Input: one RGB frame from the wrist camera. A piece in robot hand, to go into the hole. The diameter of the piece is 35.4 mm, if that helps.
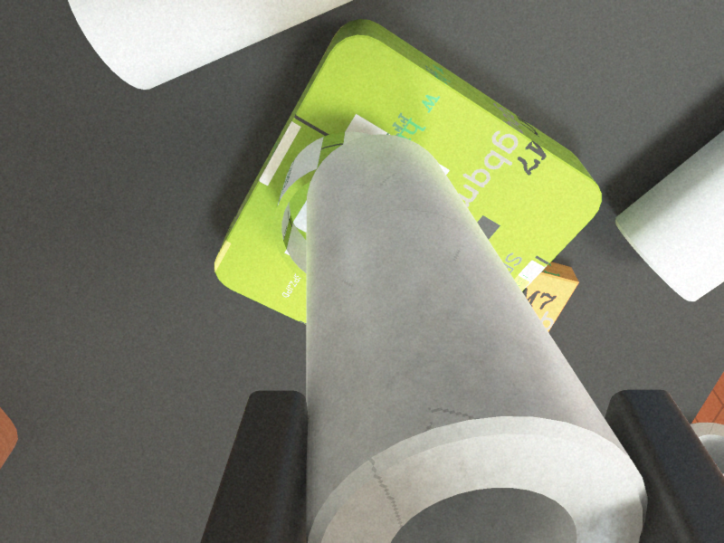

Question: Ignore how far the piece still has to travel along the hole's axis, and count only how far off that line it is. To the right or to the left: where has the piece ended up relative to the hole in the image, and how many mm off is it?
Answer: To the right, 7 mm
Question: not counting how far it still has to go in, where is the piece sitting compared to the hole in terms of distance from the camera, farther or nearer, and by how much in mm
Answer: nearer, 12 mm
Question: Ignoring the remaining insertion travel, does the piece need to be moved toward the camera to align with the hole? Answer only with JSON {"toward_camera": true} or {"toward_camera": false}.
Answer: {"toward_camera": false}
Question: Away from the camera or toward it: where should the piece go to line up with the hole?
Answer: Away from it
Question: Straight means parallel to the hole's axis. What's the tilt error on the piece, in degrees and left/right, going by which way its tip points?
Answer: 6° left
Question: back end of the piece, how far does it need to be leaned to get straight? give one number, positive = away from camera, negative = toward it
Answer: +6°
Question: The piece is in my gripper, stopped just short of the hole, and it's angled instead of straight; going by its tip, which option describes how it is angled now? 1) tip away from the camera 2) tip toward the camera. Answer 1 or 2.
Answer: 1
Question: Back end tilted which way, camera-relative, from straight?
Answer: Toward the camera.
